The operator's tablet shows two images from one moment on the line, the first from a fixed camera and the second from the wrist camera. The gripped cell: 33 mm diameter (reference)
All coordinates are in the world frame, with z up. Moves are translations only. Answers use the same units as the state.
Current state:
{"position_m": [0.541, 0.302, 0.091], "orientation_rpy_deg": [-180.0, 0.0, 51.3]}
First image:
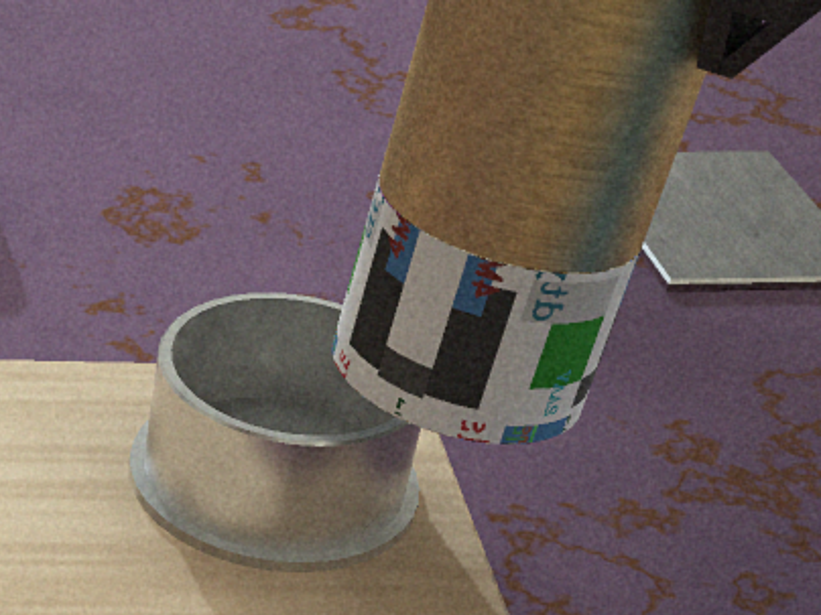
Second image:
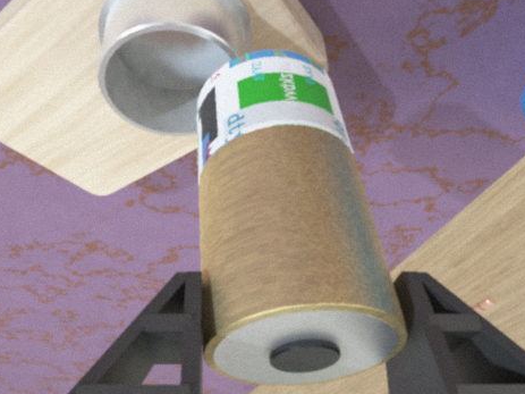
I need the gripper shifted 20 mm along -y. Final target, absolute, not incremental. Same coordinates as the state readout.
[0.541, 0.282, 0.091]
